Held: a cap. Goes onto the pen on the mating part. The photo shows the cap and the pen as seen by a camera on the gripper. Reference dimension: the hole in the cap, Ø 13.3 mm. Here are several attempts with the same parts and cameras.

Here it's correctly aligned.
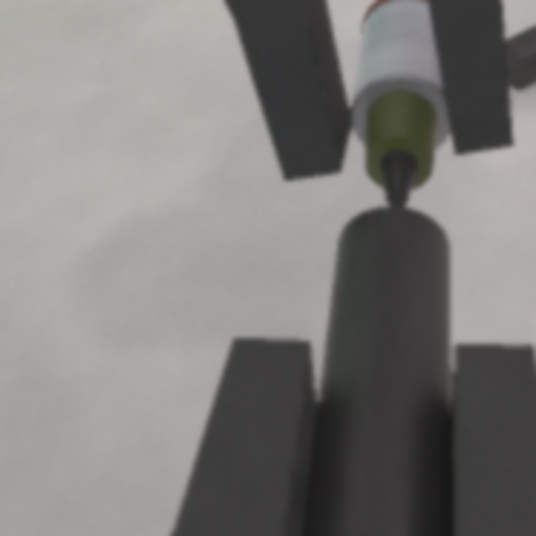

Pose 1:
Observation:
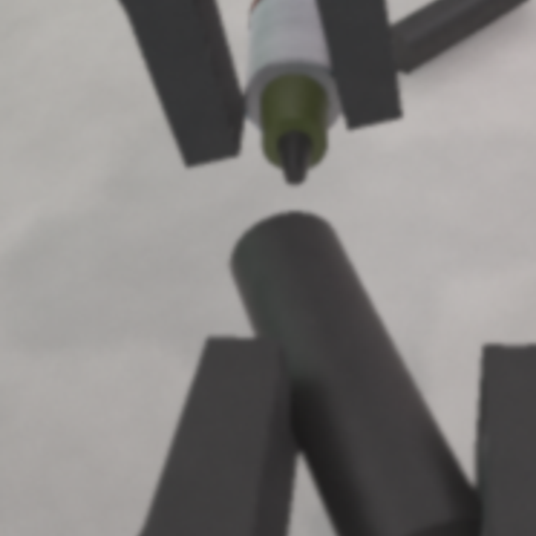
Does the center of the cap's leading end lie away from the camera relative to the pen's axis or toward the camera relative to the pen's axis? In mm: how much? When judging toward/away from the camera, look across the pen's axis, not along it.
0.5 mm toward
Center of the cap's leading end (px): (284, 254)
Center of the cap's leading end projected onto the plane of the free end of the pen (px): (283, 174)
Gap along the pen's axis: 19.3 mm

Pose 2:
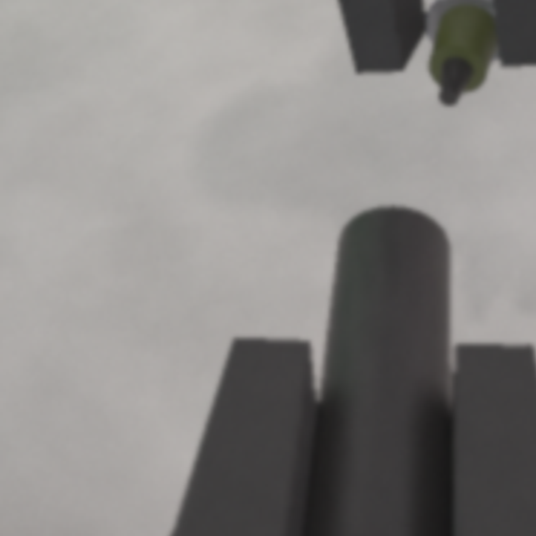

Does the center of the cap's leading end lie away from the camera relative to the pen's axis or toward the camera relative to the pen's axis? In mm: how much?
5.4 mm toward

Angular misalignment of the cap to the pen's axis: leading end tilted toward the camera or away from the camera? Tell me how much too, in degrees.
9° away
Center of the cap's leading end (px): (394, 247)
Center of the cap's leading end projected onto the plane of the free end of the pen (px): (449, 74)
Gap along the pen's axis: 42.2 mm

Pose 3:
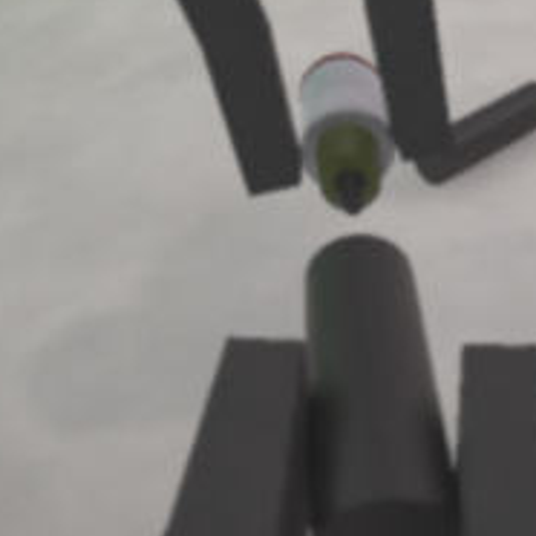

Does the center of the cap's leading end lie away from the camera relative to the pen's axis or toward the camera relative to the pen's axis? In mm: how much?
0.1 mm toward

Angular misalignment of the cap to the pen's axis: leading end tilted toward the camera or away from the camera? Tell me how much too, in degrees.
0°
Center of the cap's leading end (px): (359, 280)
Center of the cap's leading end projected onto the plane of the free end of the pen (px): (351, 205)
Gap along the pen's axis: 24.0 mm

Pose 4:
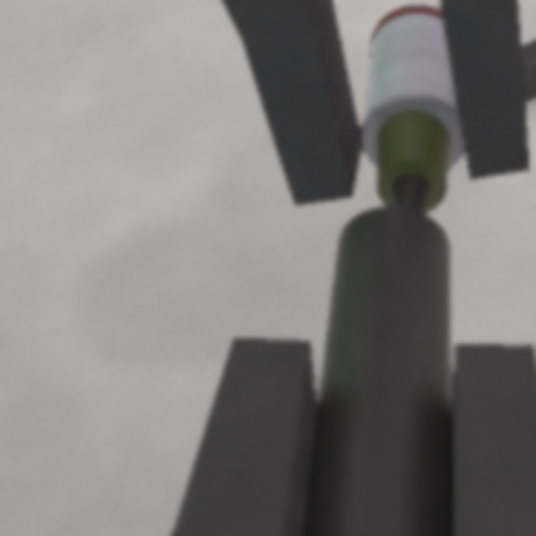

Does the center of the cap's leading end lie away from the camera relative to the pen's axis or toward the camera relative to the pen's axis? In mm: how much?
0.4 mm toward

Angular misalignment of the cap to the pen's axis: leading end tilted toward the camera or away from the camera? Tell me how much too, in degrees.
0°
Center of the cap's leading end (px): (394, 247)
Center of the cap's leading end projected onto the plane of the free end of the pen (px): (395, 220)
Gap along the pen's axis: 6.2 mm

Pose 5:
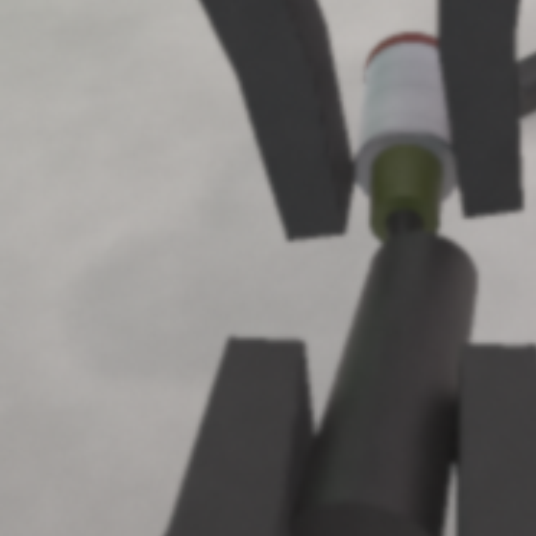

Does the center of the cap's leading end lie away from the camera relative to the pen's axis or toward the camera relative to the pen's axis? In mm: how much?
0.1 mm away

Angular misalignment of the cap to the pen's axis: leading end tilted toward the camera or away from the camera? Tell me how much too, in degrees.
10° away
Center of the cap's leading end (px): (423, 277)
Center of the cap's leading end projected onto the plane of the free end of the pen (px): (423, 262)
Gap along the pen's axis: 3.4 mm

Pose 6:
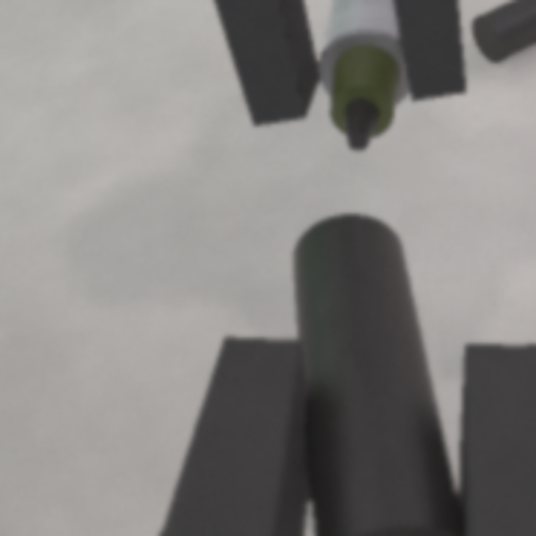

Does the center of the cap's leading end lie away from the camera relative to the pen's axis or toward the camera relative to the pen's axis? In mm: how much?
2.7 mm away

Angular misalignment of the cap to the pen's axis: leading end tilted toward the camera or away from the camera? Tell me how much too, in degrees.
5° away
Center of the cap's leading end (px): (348, 257)
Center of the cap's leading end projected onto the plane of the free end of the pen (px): (359, 155)
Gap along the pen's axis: 25.3 mm

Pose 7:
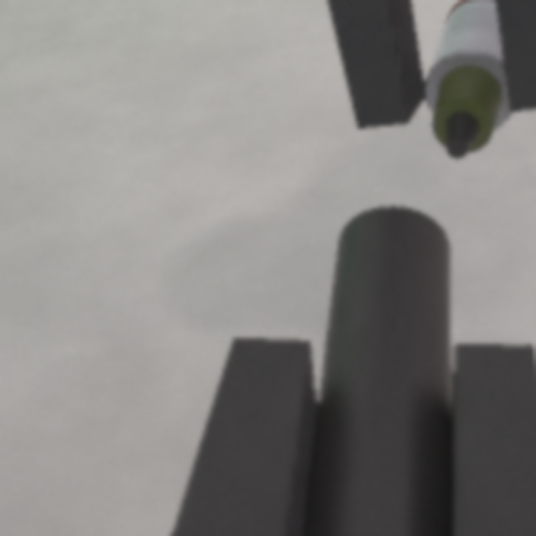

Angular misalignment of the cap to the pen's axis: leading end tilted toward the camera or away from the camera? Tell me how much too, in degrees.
5° toward
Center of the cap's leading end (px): (394, 247)
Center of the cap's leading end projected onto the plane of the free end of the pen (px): (425, 146)
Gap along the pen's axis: 30.9 mm
